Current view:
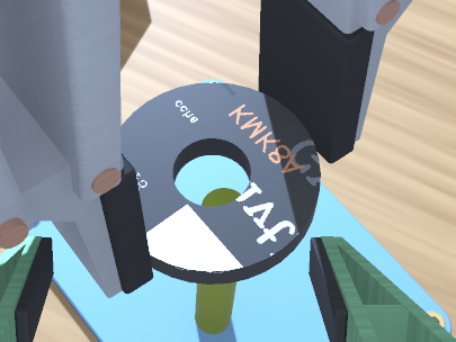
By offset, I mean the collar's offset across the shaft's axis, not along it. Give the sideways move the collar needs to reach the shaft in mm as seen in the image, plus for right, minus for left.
+3 mm
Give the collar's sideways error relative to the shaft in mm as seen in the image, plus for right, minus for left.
-3 mm
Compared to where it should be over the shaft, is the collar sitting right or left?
left
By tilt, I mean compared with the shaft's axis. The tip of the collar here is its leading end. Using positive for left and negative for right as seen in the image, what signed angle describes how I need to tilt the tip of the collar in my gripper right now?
3°
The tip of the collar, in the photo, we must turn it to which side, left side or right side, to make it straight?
left
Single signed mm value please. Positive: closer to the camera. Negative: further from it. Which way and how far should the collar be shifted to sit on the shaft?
3
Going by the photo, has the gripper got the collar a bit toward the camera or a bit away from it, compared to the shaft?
A bit away from the camera, 3 mm.
